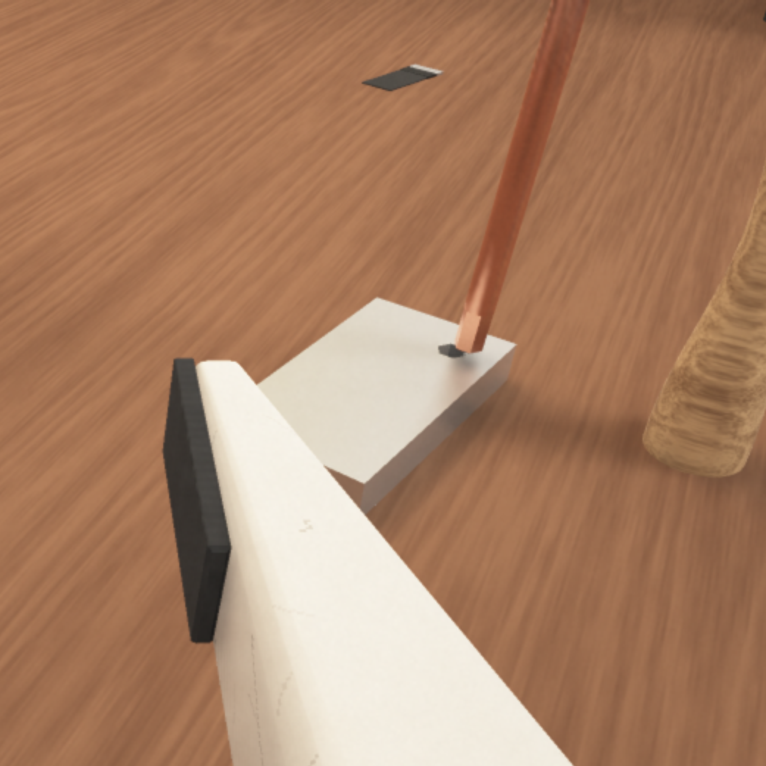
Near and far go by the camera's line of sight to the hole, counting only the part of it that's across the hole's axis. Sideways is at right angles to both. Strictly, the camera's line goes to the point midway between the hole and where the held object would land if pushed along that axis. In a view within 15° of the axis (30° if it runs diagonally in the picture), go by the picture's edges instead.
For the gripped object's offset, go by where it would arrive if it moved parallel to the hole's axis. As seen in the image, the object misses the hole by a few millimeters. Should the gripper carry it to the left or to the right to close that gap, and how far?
To the left, 3.2 mm

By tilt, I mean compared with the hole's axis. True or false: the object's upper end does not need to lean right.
true

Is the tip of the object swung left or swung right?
It's swung left.

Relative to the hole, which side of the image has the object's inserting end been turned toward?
Left
